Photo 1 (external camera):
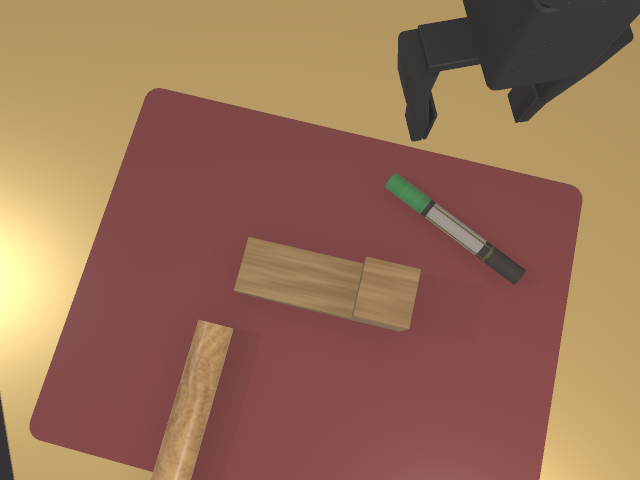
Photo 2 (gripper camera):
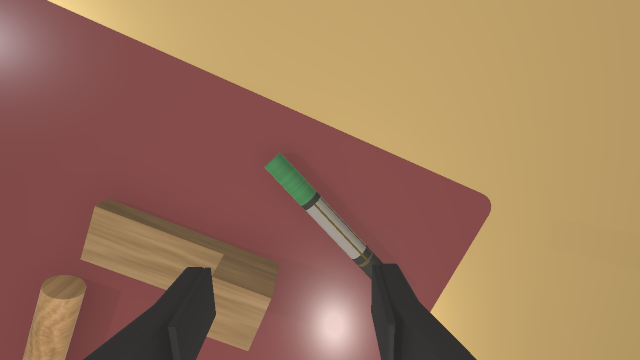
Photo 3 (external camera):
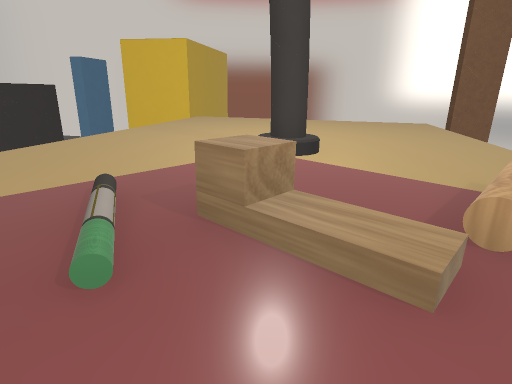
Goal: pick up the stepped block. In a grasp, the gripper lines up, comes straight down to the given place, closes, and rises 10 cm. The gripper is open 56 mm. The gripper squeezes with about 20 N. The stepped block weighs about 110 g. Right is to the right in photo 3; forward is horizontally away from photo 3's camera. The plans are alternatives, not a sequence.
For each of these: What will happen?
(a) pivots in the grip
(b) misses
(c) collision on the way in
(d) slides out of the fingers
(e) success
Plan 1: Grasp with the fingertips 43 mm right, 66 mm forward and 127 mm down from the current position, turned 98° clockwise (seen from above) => d
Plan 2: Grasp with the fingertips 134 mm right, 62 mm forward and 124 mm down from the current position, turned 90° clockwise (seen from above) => b
